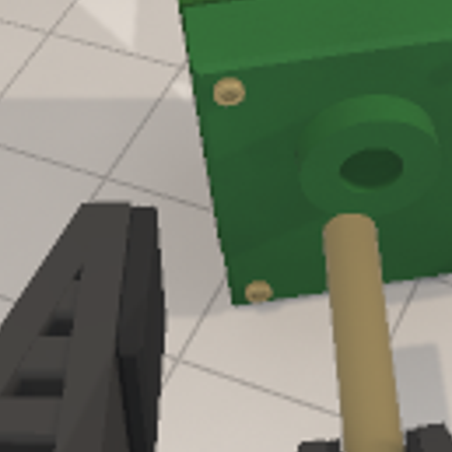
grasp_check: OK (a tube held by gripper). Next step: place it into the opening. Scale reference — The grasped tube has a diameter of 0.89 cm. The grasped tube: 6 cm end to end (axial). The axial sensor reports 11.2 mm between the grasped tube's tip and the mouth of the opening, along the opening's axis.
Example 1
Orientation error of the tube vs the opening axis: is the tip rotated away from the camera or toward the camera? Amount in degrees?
Away, 4°
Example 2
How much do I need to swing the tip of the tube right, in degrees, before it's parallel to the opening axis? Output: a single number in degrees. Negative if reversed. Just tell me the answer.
-4
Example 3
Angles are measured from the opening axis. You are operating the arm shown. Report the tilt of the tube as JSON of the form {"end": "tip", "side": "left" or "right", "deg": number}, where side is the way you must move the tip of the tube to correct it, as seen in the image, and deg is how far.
{"end": "tip", "side": "left", "deg": 4}
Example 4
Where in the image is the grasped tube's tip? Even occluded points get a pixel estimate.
(349, 231)
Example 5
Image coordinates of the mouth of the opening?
(371, 170)
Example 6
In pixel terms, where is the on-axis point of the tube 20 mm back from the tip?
(360, 324)
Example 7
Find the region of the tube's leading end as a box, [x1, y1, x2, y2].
[323, 213, 375, 249]
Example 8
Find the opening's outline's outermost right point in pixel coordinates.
(403, 163)
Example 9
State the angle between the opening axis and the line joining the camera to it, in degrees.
49°
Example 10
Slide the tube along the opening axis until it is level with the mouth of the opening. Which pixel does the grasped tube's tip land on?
(339, 182)
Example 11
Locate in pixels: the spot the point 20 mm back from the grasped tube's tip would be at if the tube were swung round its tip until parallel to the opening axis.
(369, 327)
